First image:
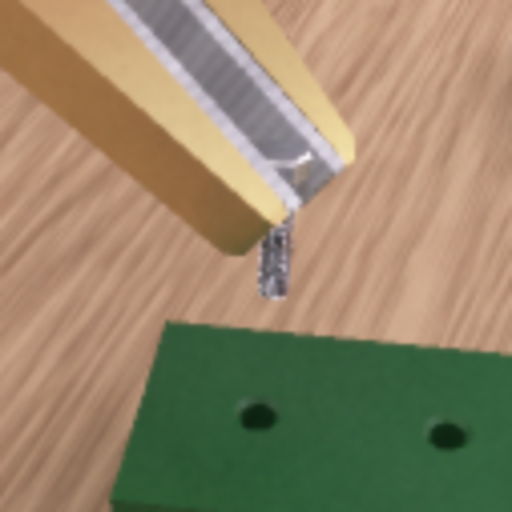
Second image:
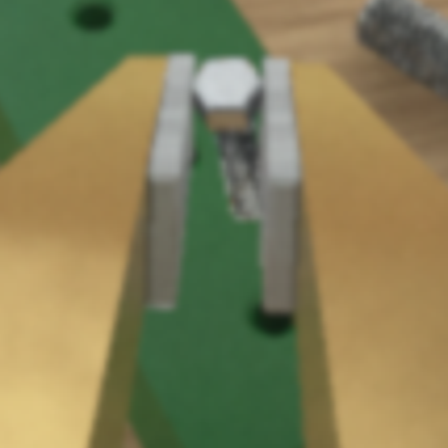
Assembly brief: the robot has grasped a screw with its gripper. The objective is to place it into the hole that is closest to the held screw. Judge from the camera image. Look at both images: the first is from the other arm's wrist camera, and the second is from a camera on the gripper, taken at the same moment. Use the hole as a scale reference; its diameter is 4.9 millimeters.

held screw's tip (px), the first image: (272, 291)
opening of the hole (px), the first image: (258, 412)
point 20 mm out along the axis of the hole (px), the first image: (255, 300)
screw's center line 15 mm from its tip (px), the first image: (279, 187)
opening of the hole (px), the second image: (274, 312)
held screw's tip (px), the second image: (250, 205)
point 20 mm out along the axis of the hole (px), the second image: (283, 203)
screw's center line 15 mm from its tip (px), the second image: (232, 115)
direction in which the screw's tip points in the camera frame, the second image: [0.06, 0.63, 0.77]
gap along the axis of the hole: 19.2 mm
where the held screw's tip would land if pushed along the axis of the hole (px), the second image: (244, 310)
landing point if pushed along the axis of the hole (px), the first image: (273, 398)
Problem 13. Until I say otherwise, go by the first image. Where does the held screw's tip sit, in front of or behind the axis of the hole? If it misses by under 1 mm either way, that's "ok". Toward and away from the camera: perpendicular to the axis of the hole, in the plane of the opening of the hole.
behind
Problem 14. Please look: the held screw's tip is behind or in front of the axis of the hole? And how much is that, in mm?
behind, 2.6 mm
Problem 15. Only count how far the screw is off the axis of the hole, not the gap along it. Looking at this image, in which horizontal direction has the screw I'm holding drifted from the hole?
To the right.
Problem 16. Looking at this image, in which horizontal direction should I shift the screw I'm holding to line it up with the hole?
To the left.
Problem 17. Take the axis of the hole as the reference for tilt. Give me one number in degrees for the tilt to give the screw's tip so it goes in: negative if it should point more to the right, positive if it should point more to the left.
-3°
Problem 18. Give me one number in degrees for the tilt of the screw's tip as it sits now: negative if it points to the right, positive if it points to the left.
+3°
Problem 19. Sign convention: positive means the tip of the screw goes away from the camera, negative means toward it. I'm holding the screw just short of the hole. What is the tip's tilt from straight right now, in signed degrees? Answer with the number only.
-8
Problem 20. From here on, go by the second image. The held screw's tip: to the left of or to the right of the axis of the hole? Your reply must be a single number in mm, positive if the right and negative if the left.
-3.3
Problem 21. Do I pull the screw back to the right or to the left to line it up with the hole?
right
